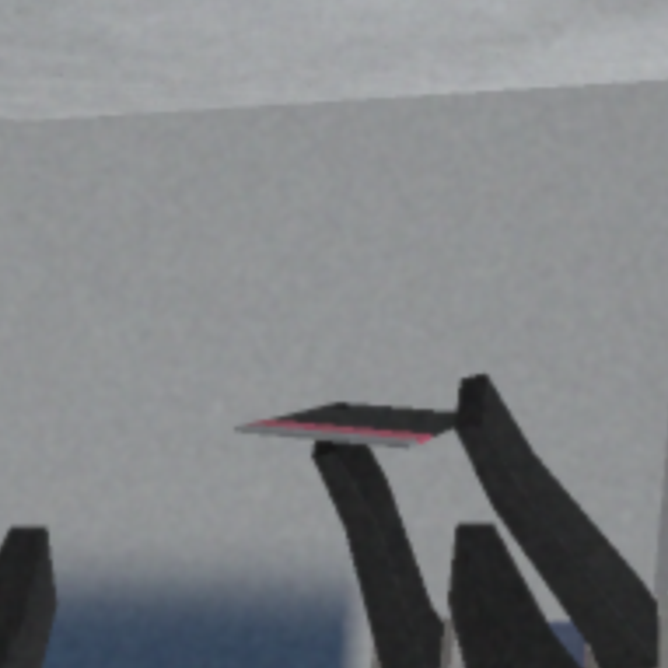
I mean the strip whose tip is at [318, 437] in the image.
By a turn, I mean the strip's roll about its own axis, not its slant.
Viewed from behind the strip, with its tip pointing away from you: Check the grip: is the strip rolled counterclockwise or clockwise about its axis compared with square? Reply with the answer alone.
counterclockwise
